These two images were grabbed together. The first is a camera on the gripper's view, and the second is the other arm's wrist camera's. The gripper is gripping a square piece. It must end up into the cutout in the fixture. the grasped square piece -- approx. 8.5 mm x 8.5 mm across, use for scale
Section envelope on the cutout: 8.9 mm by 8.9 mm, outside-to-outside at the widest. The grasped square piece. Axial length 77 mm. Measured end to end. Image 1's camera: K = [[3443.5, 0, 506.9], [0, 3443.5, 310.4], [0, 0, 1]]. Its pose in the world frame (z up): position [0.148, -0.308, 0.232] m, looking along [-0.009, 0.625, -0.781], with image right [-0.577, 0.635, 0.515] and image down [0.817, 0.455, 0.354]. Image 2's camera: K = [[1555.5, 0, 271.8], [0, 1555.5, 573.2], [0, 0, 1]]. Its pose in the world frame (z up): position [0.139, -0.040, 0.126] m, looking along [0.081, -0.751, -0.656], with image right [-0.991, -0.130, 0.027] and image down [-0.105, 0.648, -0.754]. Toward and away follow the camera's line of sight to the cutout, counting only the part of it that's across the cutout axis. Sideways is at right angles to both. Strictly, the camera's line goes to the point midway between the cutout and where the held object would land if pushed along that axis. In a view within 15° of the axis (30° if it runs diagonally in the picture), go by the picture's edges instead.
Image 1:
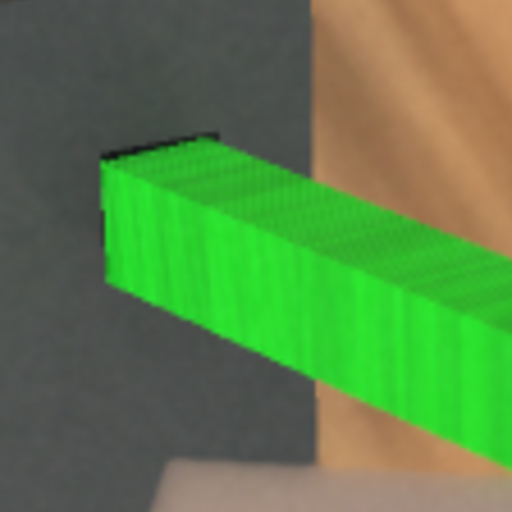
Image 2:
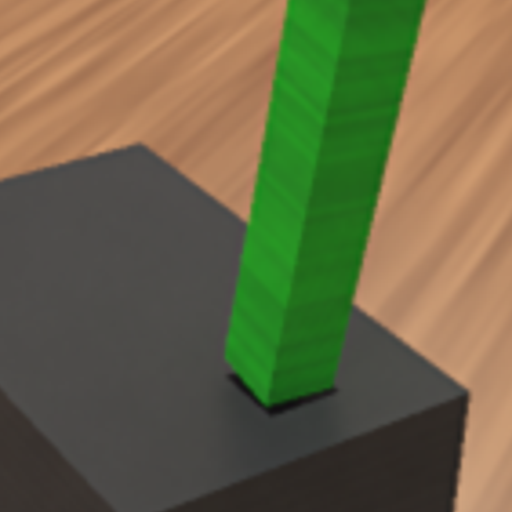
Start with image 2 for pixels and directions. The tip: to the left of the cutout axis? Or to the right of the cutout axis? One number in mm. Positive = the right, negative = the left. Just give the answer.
-0.5
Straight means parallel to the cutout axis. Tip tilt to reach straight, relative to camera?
4° toward the camera.
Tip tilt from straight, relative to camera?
4° away from the camera.
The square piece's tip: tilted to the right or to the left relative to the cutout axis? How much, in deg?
left, 8°
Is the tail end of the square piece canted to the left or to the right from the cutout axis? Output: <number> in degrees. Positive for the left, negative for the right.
-8
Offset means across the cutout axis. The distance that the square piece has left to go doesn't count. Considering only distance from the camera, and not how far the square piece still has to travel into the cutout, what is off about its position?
It is too far from the camera
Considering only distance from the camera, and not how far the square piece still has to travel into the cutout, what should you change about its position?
Move it closer to the camera
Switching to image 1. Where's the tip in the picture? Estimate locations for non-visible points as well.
[157, 210]
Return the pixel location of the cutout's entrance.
[161, 202]
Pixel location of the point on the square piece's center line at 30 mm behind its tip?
[425, 324]
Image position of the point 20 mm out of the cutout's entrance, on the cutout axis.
[297, 305]
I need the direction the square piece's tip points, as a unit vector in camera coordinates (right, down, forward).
[-0.63, -0.26, 0.73]
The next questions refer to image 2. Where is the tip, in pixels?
[278, 372]
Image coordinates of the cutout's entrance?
[282, 383]
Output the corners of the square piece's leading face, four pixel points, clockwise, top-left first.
[224, 357], [290, 340], [332, 386], [265, 405]
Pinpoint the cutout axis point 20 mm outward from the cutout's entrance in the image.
[288, 215]
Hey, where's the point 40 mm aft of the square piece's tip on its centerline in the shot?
[352, 20]
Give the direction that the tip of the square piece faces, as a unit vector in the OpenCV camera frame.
[-0.16, 0.69, 0.70]
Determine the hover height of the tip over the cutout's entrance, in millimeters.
1.1 mm
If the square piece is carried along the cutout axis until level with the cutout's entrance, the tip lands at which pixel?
[278, 380]
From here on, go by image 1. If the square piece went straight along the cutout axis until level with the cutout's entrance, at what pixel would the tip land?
[150, 205]
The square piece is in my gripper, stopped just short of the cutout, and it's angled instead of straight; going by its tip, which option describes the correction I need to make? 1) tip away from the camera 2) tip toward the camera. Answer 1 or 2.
1
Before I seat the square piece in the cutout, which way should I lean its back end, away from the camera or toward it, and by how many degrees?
Toward the camera, by 3 degrees.
